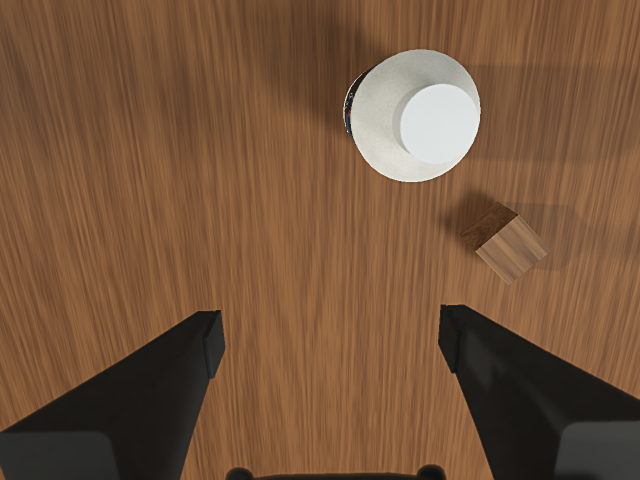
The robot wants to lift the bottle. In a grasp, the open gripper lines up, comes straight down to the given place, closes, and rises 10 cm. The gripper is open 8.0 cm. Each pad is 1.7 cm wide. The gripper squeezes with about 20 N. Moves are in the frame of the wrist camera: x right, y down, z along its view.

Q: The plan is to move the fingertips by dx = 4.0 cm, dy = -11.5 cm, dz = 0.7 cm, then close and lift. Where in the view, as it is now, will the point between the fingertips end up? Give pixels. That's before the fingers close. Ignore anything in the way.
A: (432, 25)

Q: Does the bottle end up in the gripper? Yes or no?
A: No

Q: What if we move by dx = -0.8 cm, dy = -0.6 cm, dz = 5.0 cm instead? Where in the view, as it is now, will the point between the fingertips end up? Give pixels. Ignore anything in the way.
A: (311, 294)

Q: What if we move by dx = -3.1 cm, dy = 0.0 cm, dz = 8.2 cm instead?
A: (272, 296)

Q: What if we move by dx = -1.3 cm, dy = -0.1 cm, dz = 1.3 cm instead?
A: (298, 318)

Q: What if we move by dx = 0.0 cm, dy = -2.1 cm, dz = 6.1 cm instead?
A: (327, 261)

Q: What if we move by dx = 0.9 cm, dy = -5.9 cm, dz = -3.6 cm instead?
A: (365, 147)

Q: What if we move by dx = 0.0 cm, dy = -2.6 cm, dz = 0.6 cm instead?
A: (330, 255)

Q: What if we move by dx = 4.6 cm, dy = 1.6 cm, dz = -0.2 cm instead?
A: (457, 372)
